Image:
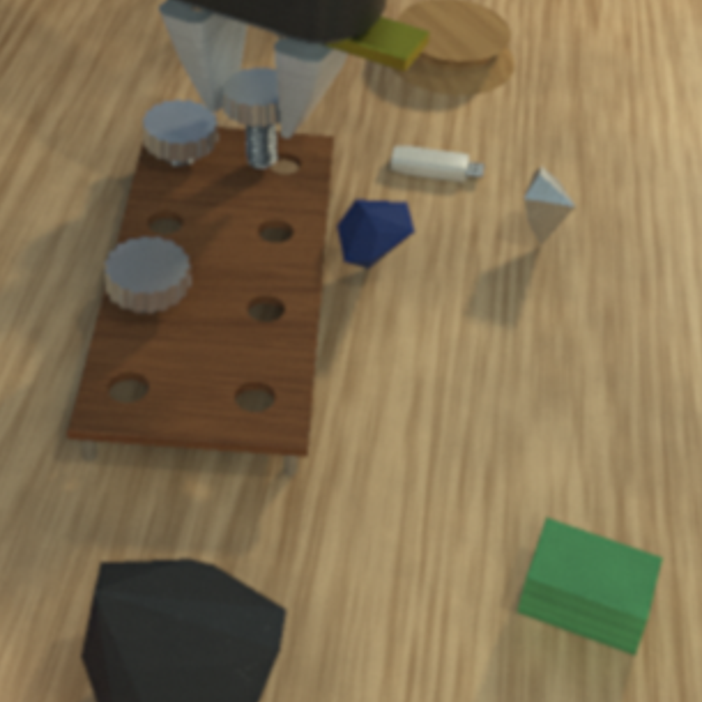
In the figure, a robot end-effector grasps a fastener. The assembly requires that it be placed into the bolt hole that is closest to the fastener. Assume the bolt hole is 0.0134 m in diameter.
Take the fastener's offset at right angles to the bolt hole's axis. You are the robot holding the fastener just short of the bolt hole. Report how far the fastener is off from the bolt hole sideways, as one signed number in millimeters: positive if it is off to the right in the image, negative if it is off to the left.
-9 mm
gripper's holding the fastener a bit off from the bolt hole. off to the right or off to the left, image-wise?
to the left
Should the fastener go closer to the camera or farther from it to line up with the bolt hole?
Farther
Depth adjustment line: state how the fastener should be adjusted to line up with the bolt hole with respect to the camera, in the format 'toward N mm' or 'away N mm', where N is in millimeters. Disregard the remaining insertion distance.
away 3 mm
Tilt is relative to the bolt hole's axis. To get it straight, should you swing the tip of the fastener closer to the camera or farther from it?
farther
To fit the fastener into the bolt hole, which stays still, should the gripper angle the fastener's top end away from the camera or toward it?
Angle the top end 5 degrees toward the camera.
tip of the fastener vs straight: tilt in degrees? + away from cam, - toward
-5°
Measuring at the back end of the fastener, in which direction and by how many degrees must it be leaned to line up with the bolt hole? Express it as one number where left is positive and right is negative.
-4°
